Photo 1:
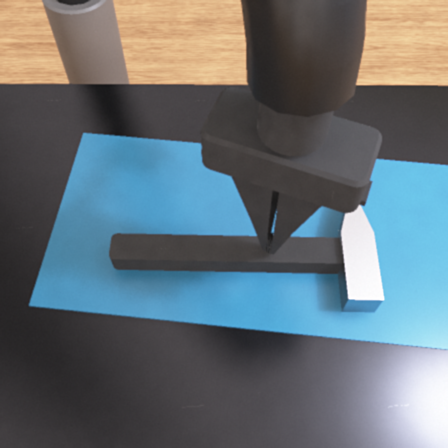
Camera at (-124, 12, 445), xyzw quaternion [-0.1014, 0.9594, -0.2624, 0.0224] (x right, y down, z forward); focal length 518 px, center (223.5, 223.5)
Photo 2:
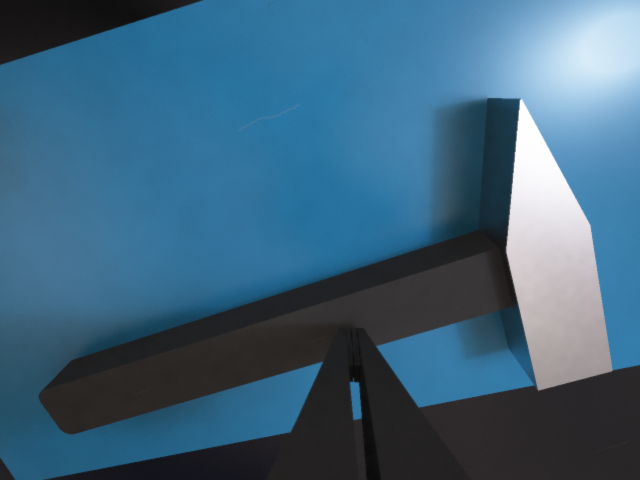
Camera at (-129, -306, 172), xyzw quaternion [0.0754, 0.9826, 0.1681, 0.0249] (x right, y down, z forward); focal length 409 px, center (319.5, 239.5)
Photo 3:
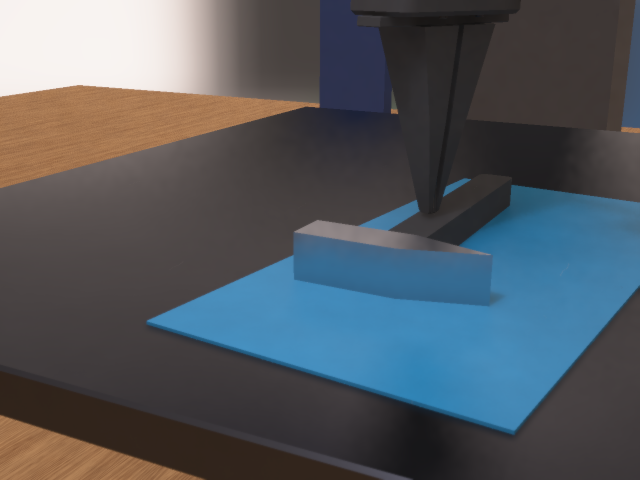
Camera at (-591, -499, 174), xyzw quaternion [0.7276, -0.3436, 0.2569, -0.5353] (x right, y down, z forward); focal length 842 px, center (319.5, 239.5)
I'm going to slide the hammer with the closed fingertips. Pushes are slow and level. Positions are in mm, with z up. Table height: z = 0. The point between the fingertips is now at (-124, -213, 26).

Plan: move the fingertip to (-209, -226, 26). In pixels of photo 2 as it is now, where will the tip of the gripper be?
(563, 279)

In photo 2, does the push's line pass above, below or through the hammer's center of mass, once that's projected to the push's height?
Through it

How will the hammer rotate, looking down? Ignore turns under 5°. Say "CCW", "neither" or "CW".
neither
